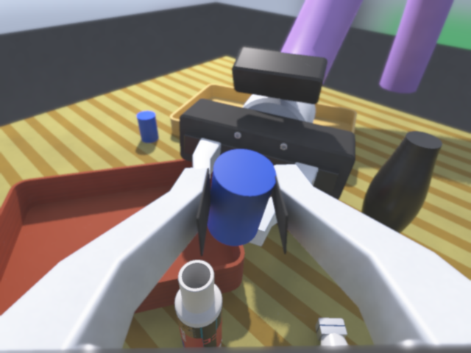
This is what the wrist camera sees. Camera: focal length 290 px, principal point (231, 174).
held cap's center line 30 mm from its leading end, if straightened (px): (235, 162)
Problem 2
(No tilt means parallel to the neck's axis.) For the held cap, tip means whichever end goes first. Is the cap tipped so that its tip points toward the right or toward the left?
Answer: Its tip points toward the left.
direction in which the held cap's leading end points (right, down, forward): [-0.13, 0.68, 0.73]
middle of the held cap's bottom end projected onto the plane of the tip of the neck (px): (231, 264)
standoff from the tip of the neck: 28.3 mm
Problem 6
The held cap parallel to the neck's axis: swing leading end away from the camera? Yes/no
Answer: no
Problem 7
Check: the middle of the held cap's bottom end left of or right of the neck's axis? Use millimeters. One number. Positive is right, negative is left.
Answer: 15.8
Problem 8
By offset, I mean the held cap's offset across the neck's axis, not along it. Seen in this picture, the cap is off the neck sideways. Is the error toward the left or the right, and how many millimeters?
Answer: Toward the right, 15.8 mm
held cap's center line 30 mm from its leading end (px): (245, 171)
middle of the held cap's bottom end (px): (232, 223)
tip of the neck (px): (196, 275)
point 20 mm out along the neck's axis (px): (193, 247)
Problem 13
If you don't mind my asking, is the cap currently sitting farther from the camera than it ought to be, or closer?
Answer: farther
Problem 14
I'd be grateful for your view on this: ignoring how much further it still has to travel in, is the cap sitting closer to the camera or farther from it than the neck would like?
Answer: farther
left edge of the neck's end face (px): (178, 275)
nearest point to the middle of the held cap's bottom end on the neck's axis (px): (192, 233)
